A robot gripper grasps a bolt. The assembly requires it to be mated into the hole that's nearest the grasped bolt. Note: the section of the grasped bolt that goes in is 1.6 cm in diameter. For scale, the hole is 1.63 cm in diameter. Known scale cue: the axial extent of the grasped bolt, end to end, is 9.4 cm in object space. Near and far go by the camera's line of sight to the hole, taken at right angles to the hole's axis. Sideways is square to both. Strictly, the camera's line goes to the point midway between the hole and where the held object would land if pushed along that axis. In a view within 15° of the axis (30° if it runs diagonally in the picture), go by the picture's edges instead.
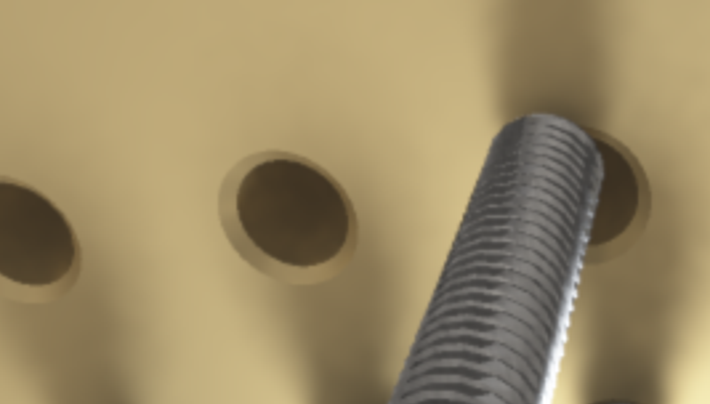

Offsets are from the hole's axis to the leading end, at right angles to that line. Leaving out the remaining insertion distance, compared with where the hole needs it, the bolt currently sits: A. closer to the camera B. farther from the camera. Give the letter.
A

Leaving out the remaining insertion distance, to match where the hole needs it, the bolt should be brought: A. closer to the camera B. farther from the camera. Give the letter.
B

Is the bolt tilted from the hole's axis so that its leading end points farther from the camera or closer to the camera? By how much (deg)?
Closer, 6°

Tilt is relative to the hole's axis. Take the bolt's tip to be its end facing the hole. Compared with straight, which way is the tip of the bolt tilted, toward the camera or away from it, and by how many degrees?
Toward the camera, 6°

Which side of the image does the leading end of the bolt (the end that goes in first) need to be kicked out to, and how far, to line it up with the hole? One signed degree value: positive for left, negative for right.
-3°

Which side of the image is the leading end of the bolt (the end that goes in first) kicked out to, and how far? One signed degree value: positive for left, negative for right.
3°
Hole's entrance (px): [579, 197]
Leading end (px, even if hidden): [546, 165]
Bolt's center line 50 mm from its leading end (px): [478, 382]
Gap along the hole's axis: 4.0 mm
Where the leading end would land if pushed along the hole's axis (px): [551, 155]
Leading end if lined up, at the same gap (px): [575, 208]
